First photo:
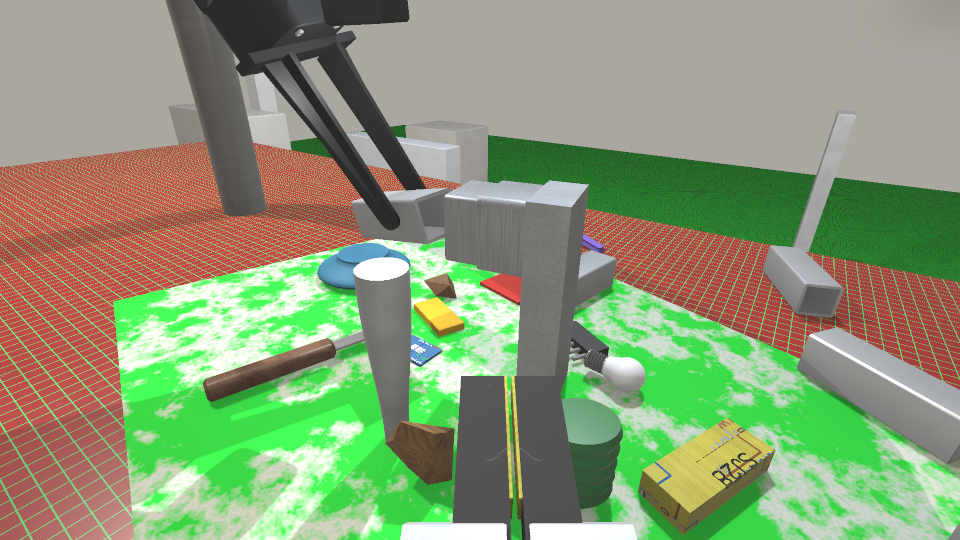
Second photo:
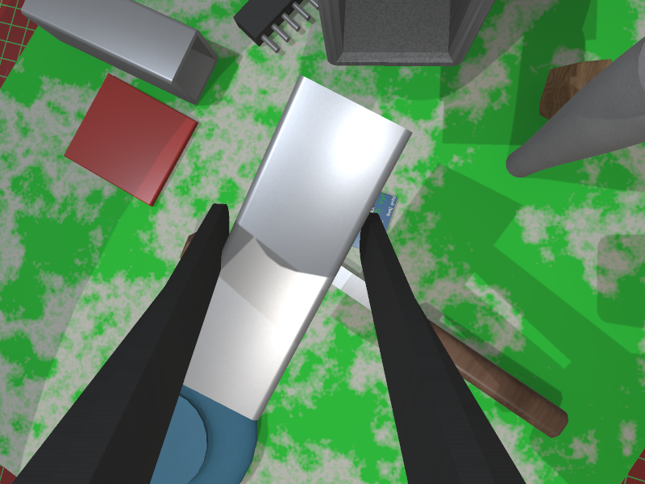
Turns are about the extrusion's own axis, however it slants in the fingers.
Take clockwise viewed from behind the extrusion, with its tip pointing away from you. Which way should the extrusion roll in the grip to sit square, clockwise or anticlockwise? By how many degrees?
clockwise, 11°
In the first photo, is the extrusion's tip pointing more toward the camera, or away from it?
toward
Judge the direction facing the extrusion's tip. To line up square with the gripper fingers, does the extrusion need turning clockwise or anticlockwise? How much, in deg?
anticlockwise, 11°
